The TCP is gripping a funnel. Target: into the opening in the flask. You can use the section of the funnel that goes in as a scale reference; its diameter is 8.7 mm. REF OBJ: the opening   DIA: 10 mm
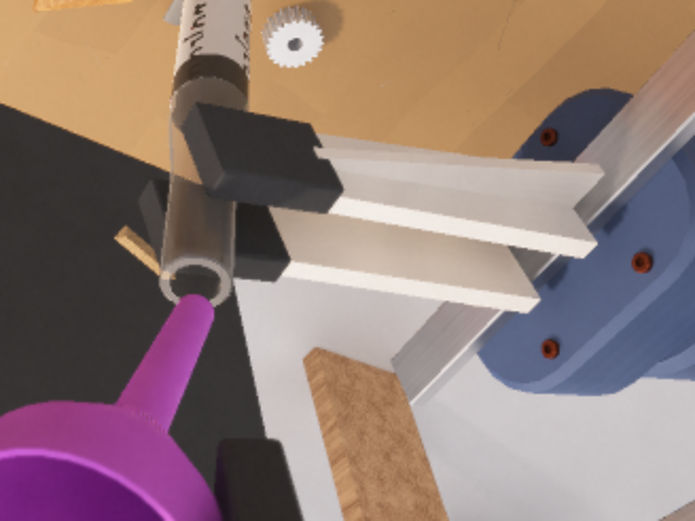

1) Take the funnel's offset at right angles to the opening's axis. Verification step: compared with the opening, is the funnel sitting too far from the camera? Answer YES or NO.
NO
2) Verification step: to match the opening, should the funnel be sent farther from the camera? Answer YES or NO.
YES
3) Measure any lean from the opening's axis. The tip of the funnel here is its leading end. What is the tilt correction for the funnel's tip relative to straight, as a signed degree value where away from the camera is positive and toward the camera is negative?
-17.8°
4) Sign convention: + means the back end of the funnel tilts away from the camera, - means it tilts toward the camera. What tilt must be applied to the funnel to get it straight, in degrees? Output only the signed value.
+17.8
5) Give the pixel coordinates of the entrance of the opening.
(195, 284)
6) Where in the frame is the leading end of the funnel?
(195, 312)
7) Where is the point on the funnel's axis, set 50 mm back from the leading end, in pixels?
(111, 477)
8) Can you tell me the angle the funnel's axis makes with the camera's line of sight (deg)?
29.5 deg
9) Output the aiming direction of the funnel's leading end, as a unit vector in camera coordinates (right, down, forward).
[0.26, -0.32, 0.91]
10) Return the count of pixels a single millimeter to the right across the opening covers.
5.3
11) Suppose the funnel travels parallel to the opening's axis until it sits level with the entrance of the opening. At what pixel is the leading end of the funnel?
(198, 265)
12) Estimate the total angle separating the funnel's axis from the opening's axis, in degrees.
20.8 deg
